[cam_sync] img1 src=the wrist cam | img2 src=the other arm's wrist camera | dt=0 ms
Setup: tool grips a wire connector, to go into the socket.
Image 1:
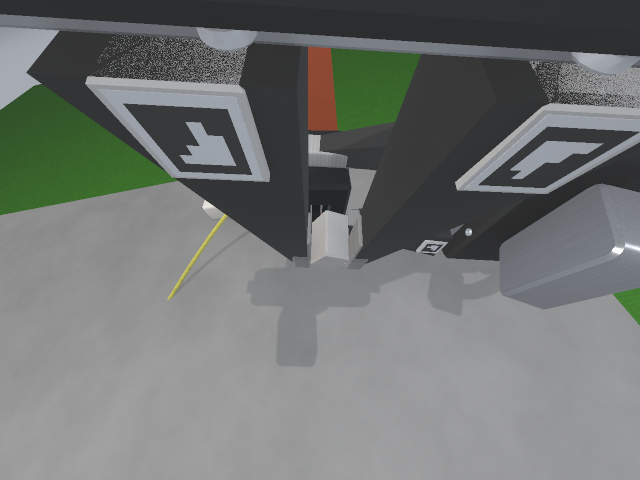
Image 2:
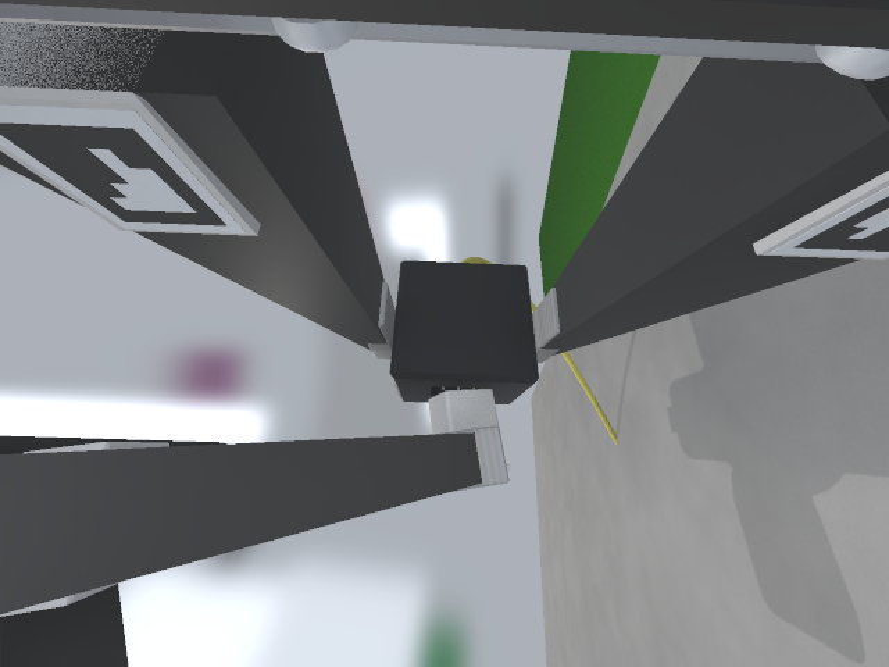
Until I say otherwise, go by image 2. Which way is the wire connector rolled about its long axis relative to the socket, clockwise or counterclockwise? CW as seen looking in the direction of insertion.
clockwise

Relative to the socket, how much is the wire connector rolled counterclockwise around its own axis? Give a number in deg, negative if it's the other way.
-24.5

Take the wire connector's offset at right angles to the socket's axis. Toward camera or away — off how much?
7.4 mm toward the camera.

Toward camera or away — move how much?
7.4 mm away from the camera.

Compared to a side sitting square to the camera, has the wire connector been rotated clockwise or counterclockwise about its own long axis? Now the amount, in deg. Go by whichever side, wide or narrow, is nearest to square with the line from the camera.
clockwise, 30.9°

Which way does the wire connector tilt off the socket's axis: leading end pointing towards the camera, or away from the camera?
towards

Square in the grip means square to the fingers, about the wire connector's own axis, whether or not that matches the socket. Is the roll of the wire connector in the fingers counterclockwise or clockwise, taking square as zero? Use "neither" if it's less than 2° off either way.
clockwise

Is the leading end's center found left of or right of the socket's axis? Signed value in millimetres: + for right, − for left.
1.3

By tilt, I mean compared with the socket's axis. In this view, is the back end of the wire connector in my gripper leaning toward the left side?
No
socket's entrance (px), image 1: (316, 215)
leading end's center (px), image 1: (329, 219)
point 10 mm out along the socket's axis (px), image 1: (317, 230)
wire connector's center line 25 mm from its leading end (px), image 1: (329, 260)
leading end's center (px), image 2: (459, 394)
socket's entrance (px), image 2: (456, 392)
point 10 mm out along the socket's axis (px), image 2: (456, 419)
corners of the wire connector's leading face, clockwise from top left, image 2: (426, 399), (445, 390), (493, 388), (471, 396)
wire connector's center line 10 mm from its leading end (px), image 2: (464, 423)
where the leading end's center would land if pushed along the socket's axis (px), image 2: (459, 387)
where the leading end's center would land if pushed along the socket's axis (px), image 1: (329, 216)
